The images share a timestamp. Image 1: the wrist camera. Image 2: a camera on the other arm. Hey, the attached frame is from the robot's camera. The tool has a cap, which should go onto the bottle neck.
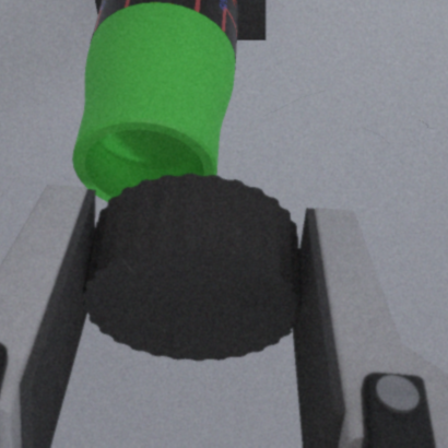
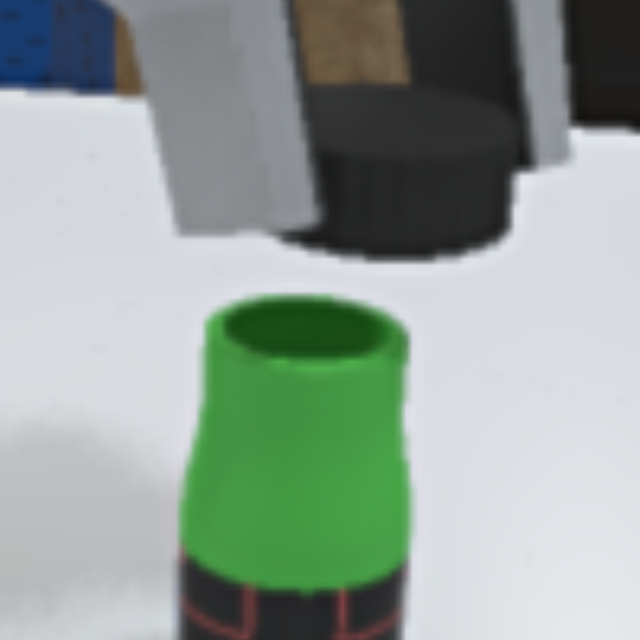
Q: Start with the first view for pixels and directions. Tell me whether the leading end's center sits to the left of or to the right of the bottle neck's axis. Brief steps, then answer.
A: Leading end at (197, 237), bottle neck at (144, 170)
Gap along the axis ≈ 13.0 mm
Pushed straight on, it lands at (202, 176)
Its miss has a component of 58.1 px to the right
Scale that way ≈ 5.61 px/mm
Offset = 58.1 / 5.61 = 10.4 mm
Answer: Right
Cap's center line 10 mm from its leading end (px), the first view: (193, 292)
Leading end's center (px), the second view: (377, 217)
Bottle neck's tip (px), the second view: (306, 329)
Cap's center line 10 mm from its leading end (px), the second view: (383, 140)
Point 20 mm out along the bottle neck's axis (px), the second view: (315, 177)
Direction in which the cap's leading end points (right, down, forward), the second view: [-0.03, 0.90, 0.43]
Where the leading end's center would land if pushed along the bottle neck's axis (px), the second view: (370, 313)
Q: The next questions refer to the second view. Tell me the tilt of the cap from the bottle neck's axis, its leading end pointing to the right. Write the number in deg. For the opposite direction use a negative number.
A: -1
